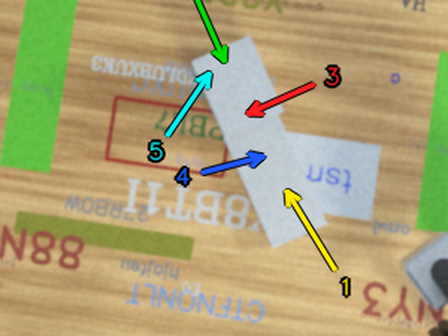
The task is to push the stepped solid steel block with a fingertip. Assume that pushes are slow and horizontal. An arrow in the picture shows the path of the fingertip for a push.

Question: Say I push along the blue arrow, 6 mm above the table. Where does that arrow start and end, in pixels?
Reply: From (203, 172) to (262, 156)

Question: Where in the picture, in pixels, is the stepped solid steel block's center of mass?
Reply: (246, 114)

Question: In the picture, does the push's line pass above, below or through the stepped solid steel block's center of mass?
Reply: Below it

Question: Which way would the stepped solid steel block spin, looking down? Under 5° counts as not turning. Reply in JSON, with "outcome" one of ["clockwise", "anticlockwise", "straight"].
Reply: {"outcome": "anticlockwise"}
